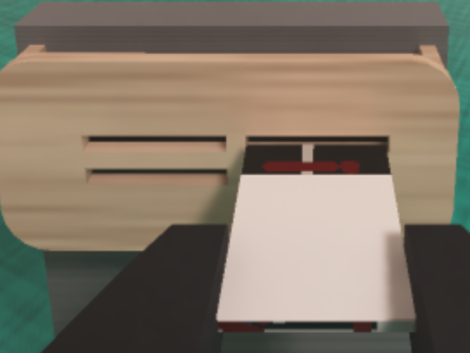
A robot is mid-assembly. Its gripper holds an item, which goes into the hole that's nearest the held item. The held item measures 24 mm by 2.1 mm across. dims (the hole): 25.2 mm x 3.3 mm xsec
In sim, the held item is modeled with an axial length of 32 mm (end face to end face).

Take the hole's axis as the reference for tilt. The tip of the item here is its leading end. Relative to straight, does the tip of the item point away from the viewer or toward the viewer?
toward
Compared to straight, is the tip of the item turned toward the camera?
Yes
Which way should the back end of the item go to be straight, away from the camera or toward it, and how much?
Toward the camera, 2 degrees.
